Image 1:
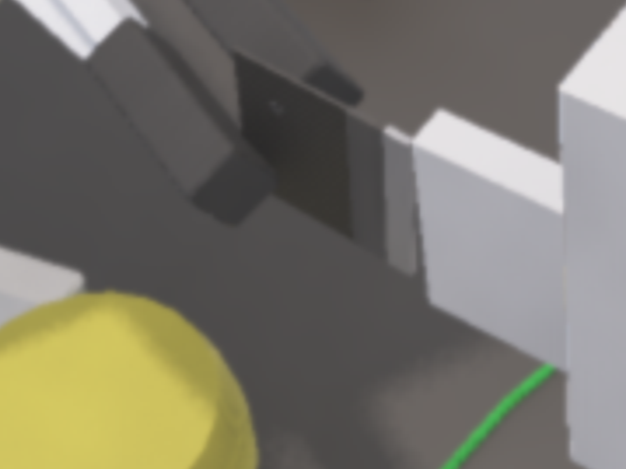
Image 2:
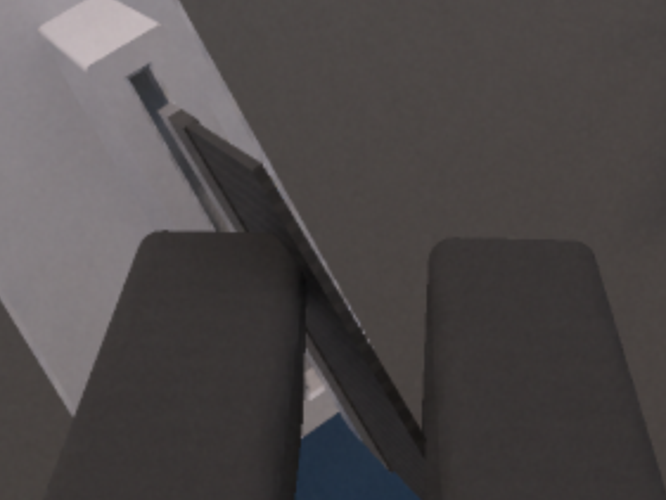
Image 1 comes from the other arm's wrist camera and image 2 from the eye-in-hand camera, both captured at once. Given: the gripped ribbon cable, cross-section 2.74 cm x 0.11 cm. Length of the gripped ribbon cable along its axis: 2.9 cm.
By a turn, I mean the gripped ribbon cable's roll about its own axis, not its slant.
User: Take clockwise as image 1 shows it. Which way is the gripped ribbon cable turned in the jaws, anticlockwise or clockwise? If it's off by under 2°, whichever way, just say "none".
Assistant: Clockwise
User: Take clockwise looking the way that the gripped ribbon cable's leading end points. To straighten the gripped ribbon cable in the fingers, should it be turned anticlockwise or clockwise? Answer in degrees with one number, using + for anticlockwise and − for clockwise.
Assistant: -33
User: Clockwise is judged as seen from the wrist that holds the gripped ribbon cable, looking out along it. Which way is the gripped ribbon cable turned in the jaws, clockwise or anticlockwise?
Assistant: Anticlockwise
